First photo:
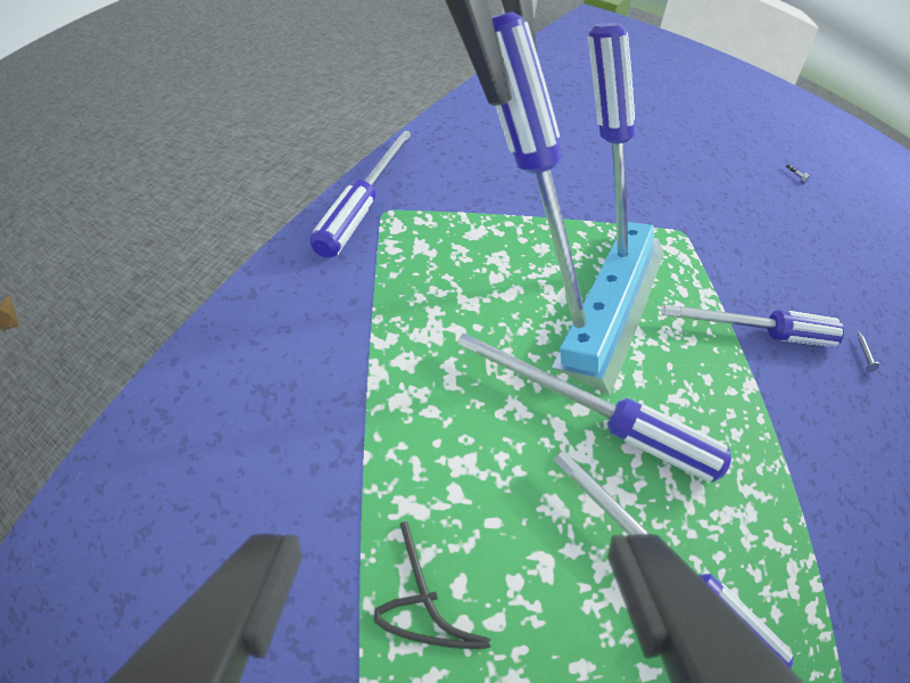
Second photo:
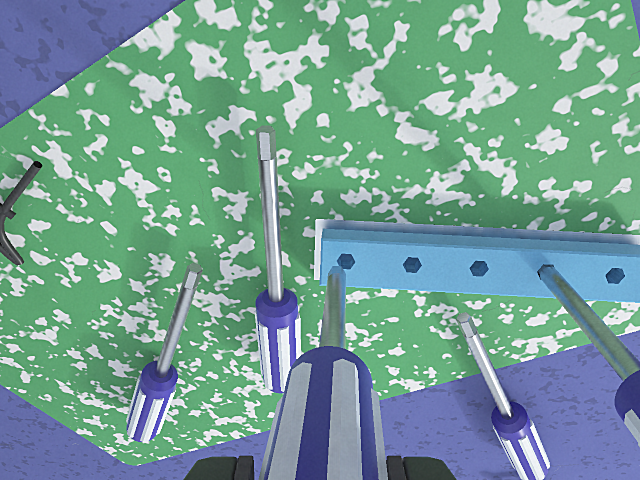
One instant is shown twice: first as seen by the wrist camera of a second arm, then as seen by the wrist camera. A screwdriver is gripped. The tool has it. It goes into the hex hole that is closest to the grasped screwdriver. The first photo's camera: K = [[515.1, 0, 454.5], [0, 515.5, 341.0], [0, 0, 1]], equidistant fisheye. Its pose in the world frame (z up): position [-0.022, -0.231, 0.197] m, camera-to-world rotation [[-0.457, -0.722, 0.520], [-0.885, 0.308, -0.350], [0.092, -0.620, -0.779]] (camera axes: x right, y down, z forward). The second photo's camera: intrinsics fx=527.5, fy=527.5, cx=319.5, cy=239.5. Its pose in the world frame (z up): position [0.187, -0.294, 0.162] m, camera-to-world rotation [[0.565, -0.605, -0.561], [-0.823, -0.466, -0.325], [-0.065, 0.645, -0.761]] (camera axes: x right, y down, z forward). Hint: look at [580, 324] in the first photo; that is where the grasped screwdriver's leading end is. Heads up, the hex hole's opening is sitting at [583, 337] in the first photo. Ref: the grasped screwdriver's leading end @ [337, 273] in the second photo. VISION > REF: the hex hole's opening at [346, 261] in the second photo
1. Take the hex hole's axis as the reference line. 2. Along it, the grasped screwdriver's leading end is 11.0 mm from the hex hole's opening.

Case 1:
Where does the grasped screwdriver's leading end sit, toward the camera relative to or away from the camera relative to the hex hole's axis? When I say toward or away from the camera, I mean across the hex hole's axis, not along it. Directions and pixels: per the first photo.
toward

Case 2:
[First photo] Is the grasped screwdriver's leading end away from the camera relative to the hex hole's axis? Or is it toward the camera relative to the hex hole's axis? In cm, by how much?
0.29 cm toward

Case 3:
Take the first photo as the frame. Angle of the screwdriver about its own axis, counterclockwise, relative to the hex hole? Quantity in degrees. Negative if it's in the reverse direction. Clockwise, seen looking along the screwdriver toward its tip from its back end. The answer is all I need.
2.1

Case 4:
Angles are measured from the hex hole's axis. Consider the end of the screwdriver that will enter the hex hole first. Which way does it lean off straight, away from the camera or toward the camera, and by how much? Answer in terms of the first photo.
Toward the camera, 2.8°

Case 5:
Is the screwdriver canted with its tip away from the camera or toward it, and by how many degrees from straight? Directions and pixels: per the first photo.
Tip toward the camera, 2.8°

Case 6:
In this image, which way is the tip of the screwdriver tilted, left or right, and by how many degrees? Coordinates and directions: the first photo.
Right, 6.9 degrees

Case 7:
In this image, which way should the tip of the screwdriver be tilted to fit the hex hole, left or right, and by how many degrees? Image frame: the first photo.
Left, 6.9 degrees
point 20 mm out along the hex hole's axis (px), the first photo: [581, 305]
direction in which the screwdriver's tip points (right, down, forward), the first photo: [0.32, 0.75, 0.58]
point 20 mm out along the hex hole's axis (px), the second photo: [345, 284]
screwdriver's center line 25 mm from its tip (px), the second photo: [335, 296]
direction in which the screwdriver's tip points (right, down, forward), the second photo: [0.05, -0.22, 0.97]
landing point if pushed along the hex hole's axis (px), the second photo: [337, 261]
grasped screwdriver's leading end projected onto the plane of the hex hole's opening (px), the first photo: [581, 342]

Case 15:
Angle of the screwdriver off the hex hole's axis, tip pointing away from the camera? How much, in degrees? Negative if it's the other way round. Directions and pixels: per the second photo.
7.4

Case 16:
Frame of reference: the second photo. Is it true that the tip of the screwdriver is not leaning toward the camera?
Yes
